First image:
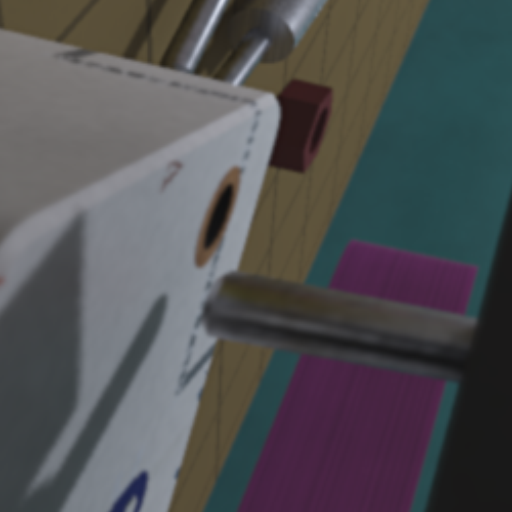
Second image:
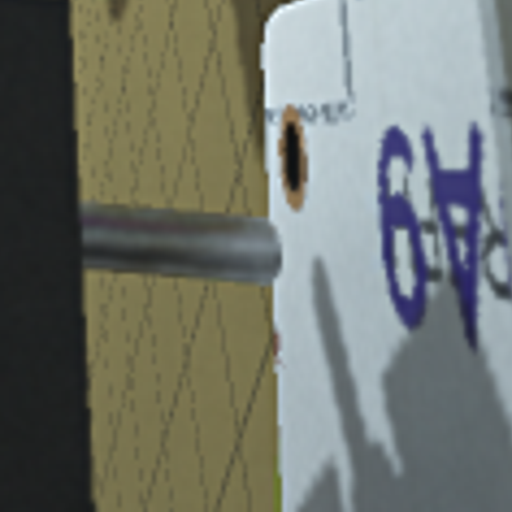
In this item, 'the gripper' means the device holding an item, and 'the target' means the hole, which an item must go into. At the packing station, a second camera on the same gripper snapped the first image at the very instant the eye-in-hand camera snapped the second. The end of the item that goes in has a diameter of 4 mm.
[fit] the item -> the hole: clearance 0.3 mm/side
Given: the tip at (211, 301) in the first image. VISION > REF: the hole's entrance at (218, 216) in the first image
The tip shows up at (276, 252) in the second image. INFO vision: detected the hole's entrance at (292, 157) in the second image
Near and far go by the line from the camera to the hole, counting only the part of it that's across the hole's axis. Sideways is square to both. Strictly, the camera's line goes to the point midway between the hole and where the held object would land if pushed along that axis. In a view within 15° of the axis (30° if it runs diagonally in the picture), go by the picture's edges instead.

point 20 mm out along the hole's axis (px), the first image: (510, 278)
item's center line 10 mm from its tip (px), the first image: (374, 332)
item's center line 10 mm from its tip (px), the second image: (129, 239)
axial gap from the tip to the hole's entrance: 2.4 mm
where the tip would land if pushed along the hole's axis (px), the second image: (311, 255)
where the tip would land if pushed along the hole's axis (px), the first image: (170, 292)
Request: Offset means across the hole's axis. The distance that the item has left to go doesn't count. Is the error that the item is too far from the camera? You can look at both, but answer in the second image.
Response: No
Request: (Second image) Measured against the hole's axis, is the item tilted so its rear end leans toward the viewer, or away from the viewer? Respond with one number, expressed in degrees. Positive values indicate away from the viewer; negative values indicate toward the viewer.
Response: +0.7
